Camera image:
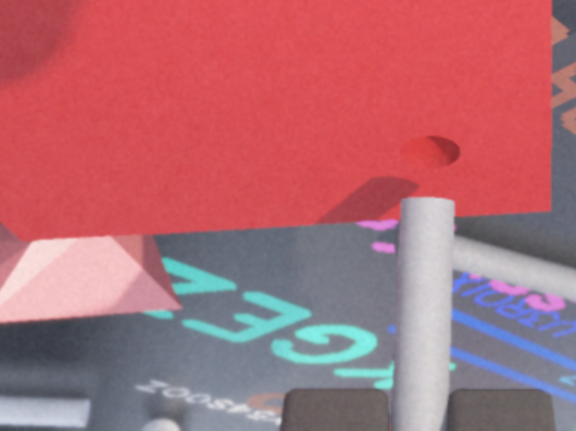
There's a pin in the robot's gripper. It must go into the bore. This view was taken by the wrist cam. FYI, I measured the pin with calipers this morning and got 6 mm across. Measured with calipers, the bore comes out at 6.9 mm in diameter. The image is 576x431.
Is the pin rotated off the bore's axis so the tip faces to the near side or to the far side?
Near side

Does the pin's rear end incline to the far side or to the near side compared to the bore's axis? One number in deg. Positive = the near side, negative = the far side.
-21

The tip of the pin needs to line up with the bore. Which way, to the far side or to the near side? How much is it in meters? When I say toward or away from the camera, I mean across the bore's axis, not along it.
Near side, 0.003 m

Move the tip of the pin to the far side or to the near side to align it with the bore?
Near side

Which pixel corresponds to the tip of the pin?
(427, 201)

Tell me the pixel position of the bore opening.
(430, 152)

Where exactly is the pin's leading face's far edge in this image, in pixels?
(428, 205)

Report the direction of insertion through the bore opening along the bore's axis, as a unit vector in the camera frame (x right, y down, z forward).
[0.00, -0.79, 0.62]

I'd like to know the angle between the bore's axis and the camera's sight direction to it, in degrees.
58°

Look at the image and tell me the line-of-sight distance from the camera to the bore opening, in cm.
9.1 cm

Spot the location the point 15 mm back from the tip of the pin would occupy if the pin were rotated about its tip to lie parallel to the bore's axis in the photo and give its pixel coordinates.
(428, 333)

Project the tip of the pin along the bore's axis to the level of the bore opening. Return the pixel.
(427, 165)
